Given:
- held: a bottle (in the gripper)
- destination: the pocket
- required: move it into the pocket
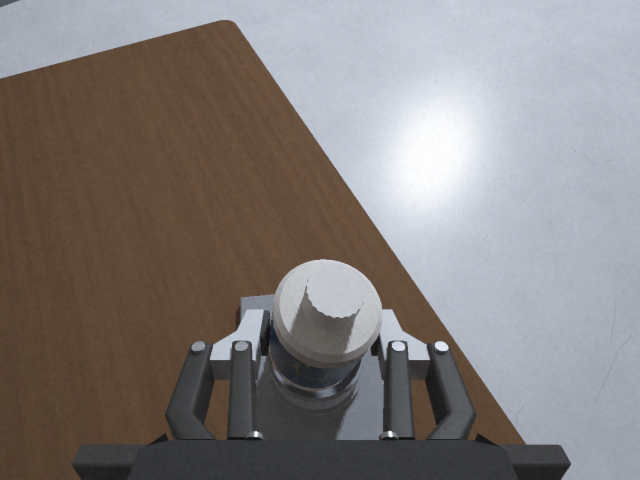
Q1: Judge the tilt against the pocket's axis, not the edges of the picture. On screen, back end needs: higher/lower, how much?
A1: Lower, 3°
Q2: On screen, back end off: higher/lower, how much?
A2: Higher, 3°
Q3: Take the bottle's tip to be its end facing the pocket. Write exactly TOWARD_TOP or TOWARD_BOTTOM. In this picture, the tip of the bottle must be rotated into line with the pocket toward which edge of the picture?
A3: TOWARD_TOP
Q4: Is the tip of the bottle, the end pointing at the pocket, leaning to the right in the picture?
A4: No
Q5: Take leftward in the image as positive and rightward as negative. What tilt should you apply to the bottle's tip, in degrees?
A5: -8°
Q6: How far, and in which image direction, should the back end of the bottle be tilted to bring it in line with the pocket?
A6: 8° to the left
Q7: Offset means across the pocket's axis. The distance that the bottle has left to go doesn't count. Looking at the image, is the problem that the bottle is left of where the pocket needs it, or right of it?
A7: It's left of it.
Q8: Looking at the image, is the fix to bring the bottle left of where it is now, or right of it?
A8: The fix is to bring it right.
